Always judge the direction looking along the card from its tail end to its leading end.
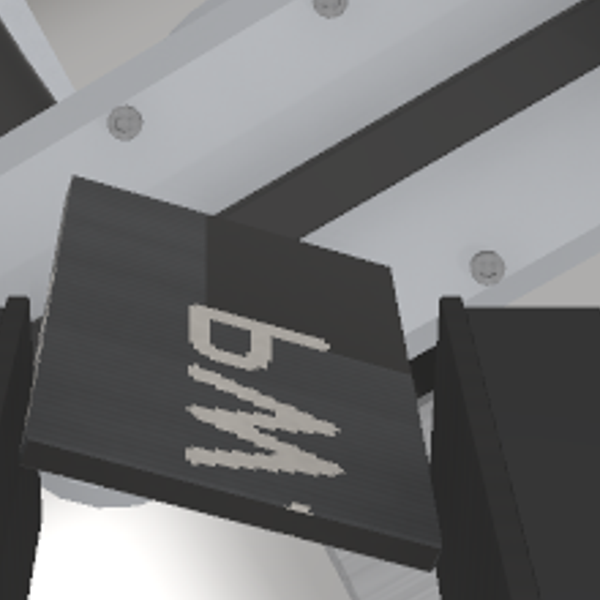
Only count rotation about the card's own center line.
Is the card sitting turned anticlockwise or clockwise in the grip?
Clockwise
